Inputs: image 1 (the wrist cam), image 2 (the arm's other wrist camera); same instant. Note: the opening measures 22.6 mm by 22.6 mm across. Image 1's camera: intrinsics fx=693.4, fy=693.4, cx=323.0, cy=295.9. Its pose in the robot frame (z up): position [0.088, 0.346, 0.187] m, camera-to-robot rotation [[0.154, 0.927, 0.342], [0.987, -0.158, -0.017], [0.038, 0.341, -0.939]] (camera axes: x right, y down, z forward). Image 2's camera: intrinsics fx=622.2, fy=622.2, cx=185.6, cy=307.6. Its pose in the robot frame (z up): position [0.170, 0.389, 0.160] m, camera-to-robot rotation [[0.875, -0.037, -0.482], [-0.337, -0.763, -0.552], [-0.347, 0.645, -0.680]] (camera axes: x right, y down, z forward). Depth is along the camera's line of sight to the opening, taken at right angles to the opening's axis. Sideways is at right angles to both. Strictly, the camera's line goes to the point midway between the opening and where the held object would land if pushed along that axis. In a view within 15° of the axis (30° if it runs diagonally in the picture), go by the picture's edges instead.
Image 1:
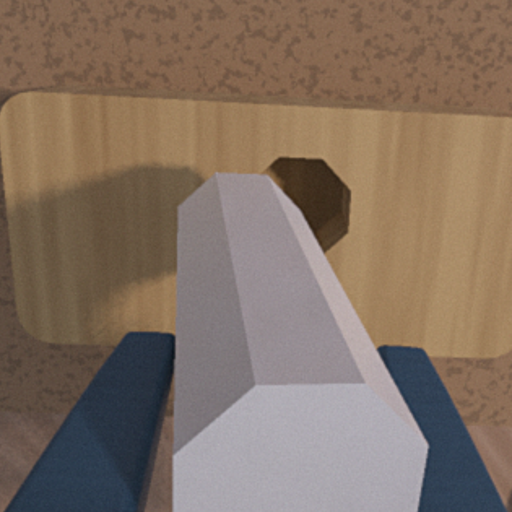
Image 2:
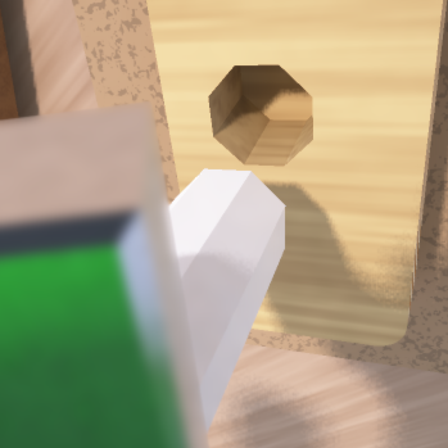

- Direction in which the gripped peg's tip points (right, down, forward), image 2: [0.32, -0.53, 0.79]
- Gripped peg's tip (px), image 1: (239, 232)
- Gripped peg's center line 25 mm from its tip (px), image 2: (191, 286)

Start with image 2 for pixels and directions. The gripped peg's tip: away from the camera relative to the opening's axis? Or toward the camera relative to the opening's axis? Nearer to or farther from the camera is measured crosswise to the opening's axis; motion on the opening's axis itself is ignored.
Away
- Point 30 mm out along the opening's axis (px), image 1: (299, 247)
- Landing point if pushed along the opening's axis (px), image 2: (261, 164)
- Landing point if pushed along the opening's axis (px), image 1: (247, 204)

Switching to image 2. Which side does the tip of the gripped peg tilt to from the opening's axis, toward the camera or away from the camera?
Away

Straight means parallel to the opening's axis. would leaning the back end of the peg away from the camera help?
yes
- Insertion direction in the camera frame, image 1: [-0.04, -0.34, 0.94]
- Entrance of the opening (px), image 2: (260, 118)
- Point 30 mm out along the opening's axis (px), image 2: (216, 190)
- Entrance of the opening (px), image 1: (298, 209)
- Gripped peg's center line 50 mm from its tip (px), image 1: (270, 361)
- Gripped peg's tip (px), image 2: (229, 223)
